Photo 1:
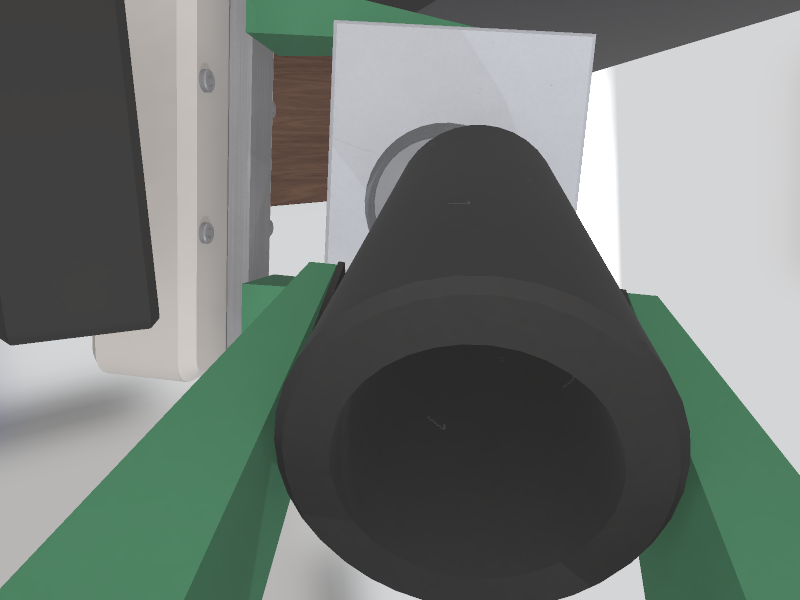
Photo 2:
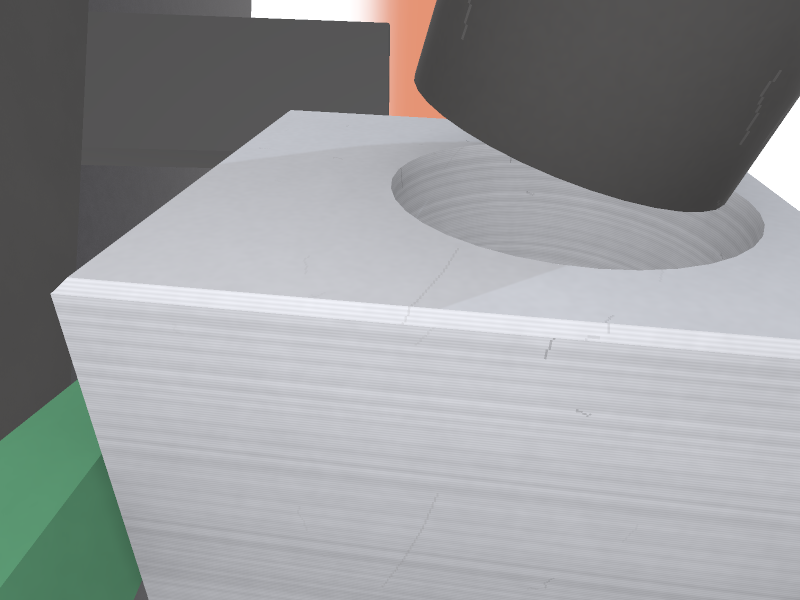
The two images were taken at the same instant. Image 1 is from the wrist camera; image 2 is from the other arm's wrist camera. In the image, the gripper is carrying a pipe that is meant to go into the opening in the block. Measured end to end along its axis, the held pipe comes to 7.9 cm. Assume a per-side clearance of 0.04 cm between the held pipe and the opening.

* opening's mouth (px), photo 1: (443, 205)
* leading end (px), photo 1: (475, 208)
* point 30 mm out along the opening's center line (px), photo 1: (451, 205)
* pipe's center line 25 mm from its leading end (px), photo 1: (474, 248)
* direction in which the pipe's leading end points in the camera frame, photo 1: [0.12, -0.41, 0.90]
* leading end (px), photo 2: (568, 126)
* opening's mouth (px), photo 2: (566, 189)
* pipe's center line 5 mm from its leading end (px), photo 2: (591, 77)
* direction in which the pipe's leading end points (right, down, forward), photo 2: [-0.28, 0.77, 0.57]
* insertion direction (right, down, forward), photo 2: [-0.03, 0.86, 0.50]
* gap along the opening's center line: 4.6 mm
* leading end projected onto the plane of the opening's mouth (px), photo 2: (560, 170)
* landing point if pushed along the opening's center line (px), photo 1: (473, 208)
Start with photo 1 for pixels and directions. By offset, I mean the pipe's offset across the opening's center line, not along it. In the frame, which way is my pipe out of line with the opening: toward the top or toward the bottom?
bottom
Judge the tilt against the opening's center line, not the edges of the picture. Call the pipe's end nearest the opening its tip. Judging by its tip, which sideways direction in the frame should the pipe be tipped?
Left
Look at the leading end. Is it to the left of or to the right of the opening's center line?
right
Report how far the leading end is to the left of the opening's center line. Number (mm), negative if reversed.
-6.2
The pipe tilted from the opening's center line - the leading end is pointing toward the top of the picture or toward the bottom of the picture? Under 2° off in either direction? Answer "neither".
up
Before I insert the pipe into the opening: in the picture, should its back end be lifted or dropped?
Lifted
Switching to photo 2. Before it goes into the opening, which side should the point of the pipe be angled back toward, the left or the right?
It should be angled back toward the right.
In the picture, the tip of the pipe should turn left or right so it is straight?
right
